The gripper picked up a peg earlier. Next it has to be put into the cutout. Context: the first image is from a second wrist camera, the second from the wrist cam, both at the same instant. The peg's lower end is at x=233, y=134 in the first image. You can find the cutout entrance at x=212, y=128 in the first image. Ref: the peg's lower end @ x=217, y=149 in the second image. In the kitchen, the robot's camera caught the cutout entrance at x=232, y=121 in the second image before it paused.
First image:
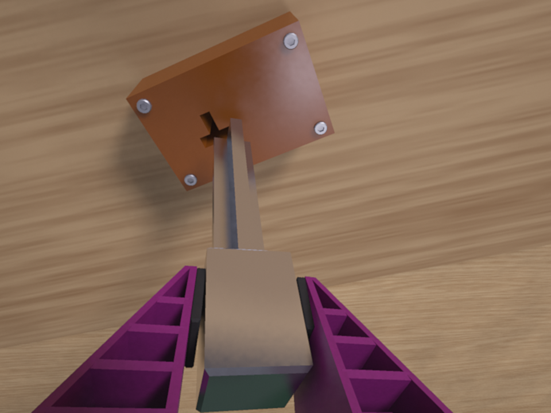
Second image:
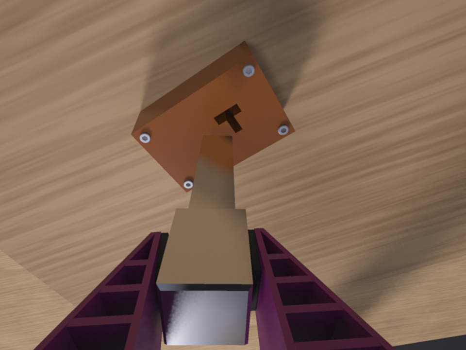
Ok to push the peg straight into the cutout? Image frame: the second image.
Not yet. Swing the peg's rear end 3° to the right and 8° away from the viewer, pivoting on its tip. Twist it 34° anticlockwise, as seen from its rear end. Shift the peg 10 mm to the right and 5 mm toward the viewer. Then push it straight in.
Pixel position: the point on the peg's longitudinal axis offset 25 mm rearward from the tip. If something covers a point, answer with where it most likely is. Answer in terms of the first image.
x=235, y=173
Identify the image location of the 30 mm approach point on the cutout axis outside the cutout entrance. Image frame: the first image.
x=207, y=159
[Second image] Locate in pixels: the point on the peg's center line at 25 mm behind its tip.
x=216, y=171
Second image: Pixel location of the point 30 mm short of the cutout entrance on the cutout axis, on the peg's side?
x=237, y=149
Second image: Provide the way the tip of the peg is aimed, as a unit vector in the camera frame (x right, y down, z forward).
[-0.01, -0.47, 0.88]
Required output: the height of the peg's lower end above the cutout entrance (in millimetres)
19
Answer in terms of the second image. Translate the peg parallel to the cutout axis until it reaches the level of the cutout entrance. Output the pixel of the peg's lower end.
x=216, y=131
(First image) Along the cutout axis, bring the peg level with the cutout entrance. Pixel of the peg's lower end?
x=234, y=117
